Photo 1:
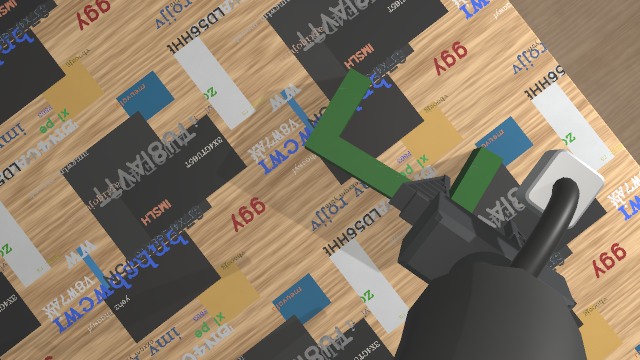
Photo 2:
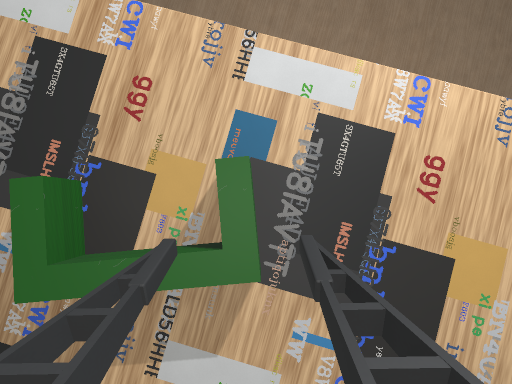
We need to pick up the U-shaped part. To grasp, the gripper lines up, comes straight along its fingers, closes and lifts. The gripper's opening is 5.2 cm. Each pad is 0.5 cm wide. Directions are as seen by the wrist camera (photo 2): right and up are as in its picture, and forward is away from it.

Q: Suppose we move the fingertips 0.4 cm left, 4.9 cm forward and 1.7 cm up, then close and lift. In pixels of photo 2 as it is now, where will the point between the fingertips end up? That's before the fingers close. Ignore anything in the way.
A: (237, 201)

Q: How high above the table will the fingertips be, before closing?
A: 1.8 cm

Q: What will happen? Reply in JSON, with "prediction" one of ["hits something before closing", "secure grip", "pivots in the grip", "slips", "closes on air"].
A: {"prediction": "secure grip"}
